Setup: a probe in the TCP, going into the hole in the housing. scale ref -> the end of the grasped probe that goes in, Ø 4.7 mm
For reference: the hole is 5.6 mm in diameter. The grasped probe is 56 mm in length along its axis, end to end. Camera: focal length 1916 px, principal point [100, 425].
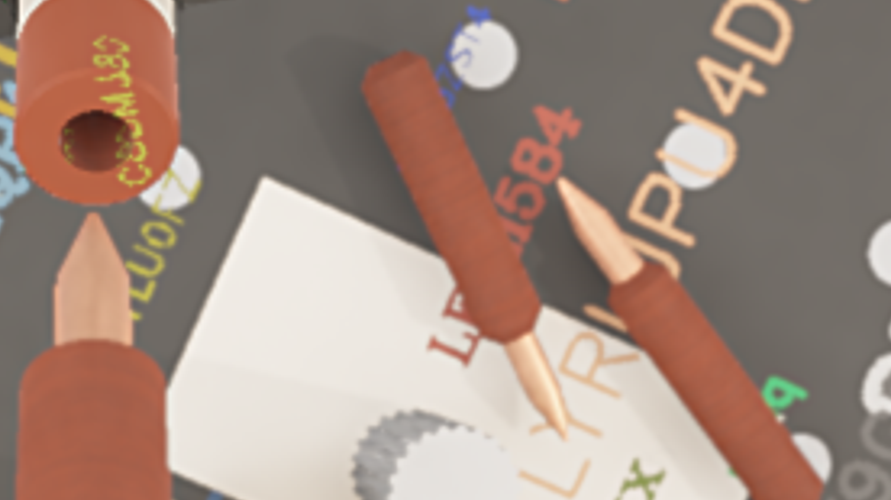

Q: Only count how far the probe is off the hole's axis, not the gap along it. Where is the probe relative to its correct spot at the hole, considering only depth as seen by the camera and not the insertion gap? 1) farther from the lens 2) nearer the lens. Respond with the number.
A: 2
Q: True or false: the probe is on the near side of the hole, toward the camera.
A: True
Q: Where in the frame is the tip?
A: [93, 216]
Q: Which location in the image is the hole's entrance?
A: [96, 141]
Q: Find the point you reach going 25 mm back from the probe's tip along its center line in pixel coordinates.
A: [93, 480]
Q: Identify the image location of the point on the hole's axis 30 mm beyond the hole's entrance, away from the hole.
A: [97, 426]
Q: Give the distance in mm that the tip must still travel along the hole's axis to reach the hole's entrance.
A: 12.2 mm
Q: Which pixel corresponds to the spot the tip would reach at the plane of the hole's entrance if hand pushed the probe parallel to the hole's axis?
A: [92, 112]
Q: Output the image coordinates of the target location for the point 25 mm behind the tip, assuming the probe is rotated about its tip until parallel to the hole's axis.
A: [93, 480]
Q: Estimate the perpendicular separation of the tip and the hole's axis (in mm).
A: 2.6 mm
